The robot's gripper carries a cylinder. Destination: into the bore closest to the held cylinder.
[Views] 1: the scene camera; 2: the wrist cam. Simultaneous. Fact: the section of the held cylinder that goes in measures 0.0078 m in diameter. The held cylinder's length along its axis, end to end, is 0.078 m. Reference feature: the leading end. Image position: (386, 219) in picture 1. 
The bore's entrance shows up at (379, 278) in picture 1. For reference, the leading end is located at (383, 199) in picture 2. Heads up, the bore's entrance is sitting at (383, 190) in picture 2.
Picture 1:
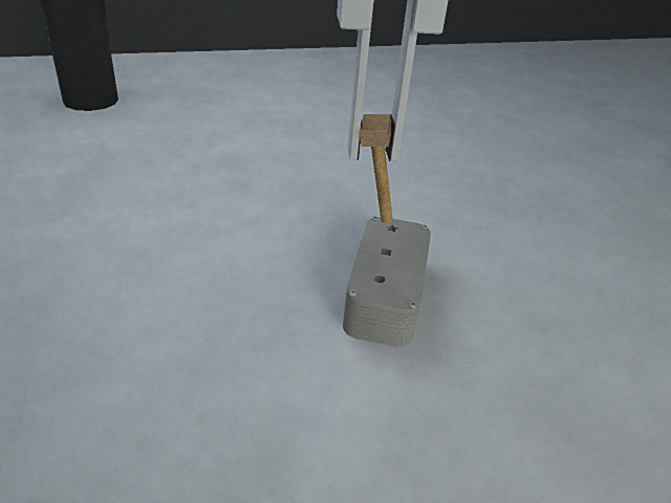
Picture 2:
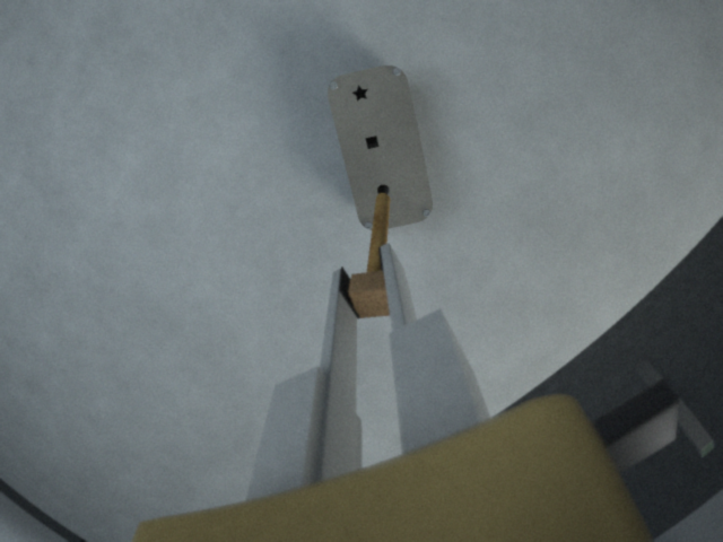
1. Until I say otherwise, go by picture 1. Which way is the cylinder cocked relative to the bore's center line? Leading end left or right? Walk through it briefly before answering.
Leading end at (386, 219)
50 mm back along its center line: (379, 161)
If it were straight, that would be at (397, 149)
The difference has a component of 15.3 px left
At about 1.69 px/mm, that's 15.3 / 1.69 = 9.1 mm
Its back end leans asin(9.1 / 50) = 10° that way, so its leading end points right
Final answer: Right
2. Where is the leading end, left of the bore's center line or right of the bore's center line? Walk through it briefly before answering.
Leading end at (386, 219), bore at (379, 278)
Gap along the axis ≈ 45.7 mm
Pushed straight in, it lands at (378, 273)
Its miss has a component of 1.9 px left
Scale that way ≈ 1.44 px/mm
Offset = 1.9 / 1.44 = 1.3 mm
Final answer: Left
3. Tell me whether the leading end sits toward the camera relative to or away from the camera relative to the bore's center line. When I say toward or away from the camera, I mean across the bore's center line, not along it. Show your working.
Picture 1: leading end at (386, 219), bore at (379, 278)
Picture 2: leading end at (383, 199), bore at (383, 190)
Let g be the gap along the axis, d the offset away from picture 1's camera, and s the offset to the right in picture 1
s ≈ -1.3 mm
In picture 1 it looks 39.1 mm out along the axis: 0.78 g + 0.63 d = 39.1
In picture 2 it looks 4.6 mm out along the axis: 0.22 g - 0.97 d - 0.01 s = 4.6
Solving: g = 45.6 mm, d = 5.6 mm
Final answer: Away
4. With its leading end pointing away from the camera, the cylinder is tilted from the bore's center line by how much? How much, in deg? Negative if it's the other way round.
15
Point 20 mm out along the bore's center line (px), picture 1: (383, 255)
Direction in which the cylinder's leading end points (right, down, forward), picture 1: [0.15, 0.64, 0.75]
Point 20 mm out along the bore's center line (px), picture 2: (385, 197)
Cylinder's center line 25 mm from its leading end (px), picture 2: (380, 225)
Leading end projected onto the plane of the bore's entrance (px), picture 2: (378, 182)
